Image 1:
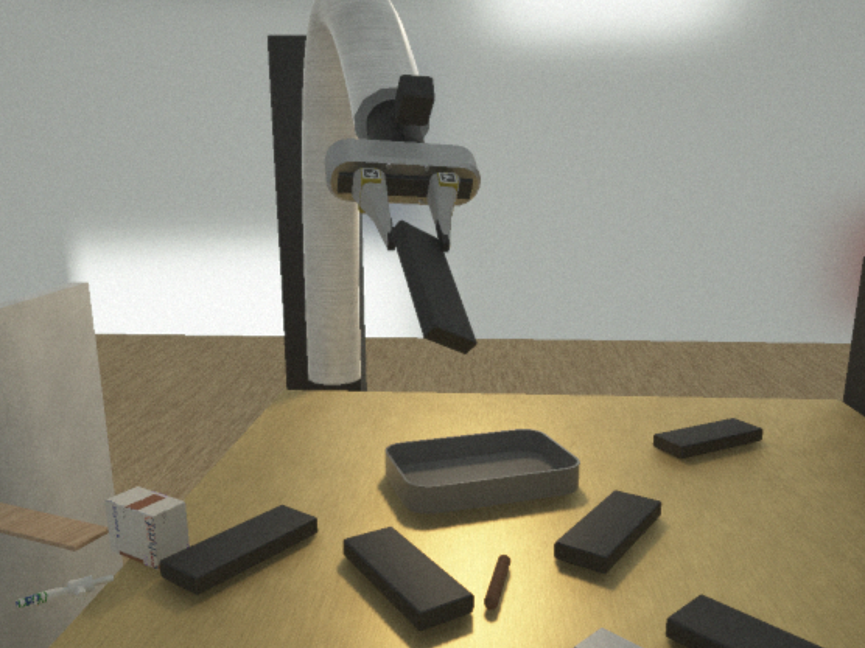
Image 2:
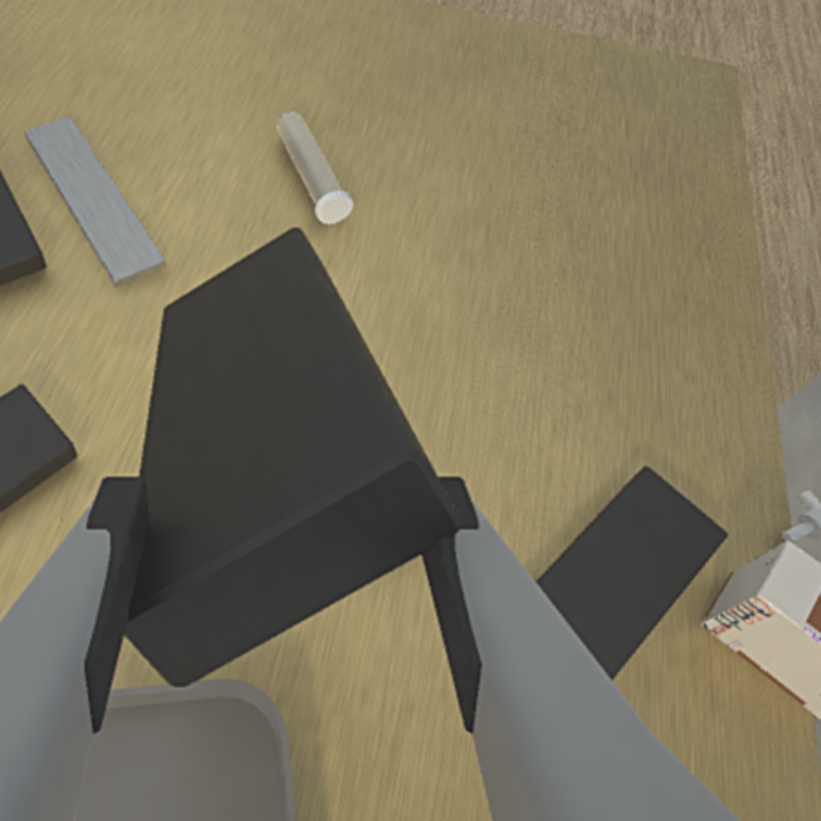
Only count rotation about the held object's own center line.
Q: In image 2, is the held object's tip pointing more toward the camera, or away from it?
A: away
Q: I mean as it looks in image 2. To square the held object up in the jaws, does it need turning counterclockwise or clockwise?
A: clockwise
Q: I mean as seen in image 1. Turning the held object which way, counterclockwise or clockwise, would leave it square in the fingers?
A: counterclockwise
